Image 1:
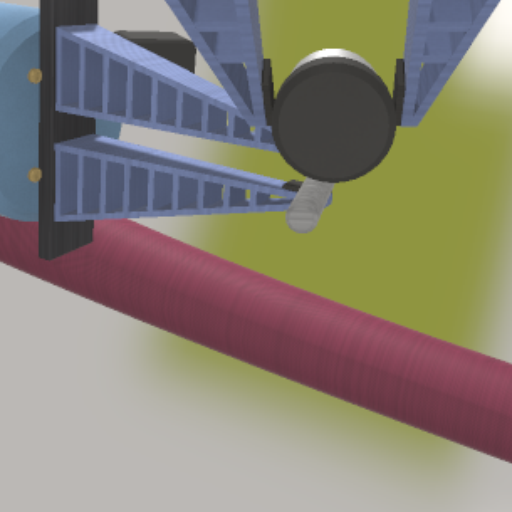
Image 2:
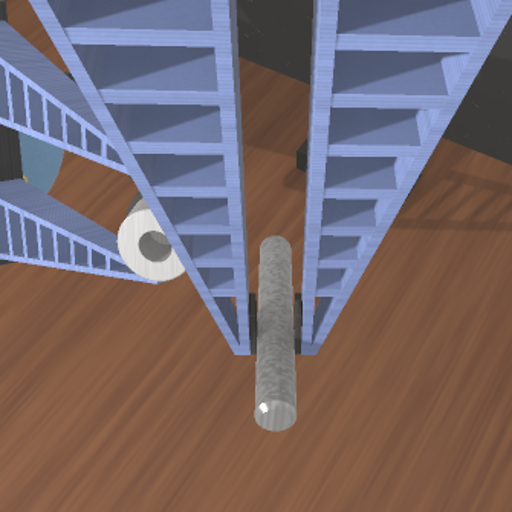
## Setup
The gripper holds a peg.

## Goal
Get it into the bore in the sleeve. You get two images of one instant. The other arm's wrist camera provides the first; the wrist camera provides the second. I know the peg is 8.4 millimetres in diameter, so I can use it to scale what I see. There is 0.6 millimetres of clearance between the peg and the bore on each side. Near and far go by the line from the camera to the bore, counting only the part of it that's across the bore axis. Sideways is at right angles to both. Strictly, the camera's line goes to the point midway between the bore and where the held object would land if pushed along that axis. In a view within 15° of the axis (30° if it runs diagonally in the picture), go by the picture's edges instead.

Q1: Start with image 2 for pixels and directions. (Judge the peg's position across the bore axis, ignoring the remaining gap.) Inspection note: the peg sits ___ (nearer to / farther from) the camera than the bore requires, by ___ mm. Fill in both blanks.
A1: Nearer to, 17.7 mm

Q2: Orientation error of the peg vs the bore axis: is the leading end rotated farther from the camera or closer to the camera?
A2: Closer

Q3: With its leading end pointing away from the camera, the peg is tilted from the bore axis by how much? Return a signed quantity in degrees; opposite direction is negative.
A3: -6

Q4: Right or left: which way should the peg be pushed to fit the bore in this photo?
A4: It should be pushed to the left.

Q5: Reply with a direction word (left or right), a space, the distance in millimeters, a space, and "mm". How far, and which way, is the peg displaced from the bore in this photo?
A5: right 30.9 mm

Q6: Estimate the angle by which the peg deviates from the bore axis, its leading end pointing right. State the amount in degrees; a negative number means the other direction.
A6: -6

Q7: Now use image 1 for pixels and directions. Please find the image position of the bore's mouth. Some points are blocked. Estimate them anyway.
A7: (333, 95)

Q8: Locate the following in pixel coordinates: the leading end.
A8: (300, 219)

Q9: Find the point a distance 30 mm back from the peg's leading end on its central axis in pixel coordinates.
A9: (318, 185)

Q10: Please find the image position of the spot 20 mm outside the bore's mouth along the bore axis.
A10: (333, 76)

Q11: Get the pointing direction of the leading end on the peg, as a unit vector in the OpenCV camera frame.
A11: [-0.10, 0.22, -0.97]

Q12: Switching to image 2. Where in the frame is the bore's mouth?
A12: (155, 246)

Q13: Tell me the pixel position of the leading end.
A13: (275, 247)

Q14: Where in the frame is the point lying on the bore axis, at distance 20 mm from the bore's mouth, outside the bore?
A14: (138, 275)

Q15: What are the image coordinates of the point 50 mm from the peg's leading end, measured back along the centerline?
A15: (275, 364)

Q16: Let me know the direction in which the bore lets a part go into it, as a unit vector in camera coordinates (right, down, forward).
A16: [0.02, -0.53, 0.85]

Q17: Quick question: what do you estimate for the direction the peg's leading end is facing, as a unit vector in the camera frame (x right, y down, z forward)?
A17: [-0.04, -0.64, 0.77]

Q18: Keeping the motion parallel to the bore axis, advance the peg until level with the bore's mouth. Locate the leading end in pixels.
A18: (277, 234)

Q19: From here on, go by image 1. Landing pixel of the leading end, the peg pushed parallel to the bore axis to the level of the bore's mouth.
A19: (299, 235)
